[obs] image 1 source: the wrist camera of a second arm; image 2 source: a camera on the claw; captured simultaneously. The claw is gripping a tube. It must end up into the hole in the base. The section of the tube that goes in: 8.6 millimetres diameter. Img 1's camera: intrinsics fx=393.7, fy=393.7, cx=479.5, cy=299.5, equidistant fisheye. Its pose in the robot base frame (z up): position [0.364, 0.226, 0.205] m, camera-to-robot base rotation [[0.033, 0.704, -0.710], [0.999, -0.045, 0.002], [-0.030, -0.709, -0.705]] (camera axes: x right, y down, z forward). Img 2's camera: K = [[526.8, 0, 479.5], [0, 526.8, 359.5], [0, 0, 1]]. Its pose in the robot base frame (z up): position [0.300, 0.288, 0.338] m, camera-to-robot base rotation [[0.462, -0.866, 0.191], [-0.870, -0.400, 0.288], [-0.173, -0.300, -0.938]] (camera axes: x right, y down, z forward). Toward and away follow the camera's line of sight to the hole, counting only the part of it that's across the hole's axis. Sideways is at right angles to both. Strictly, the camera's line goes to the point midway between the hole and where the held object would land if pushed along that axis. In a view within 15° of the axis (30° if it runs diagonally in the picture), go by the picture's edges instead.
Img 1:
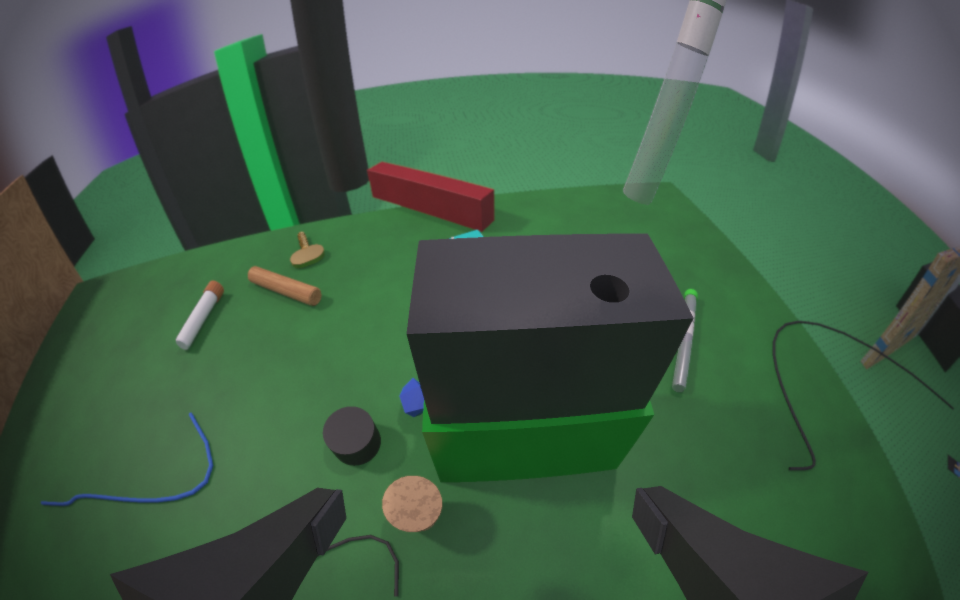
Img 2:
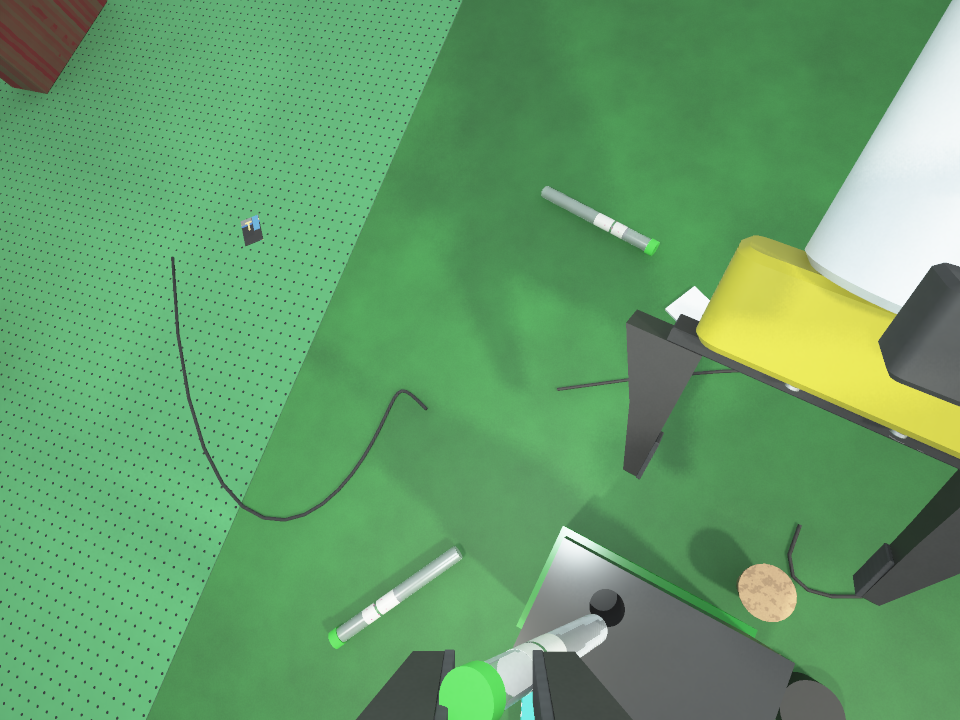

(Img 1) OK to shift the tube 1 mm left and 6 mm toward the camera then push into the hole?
Not yet. Tilt the tube's rear end 10 degrees left and 12 degrees toward the camera, pivoting on its tip. Then make that move, and slide it straight in.
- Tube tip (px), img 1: [636, 197]
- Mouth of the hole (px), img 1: [609, 288]
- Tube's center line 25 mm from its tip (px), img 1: [669, 114]
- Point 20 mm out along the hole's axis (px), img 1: [622, 235]
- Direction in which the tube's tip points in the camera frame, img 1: [-0.21, 0.77, 0.61]
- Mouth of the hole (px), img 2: [607, 607]
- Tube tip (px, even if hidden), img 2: [594, 628]
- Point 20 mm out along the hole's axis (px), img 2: [610, 616]
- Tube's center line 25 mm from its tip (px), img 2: [571, 641]
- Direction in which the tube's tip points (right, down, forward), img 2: [0.43, 0.30, 0.85]
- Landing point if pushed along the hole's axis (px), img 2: [591, 614]
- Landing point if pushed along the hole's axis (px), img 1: [617, 277]

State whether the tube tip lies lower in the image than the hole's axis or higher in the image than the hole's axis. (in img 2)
Lower

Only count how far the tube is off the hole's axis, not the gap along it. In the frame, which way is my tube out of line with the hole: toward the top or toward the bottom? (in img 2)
bottom
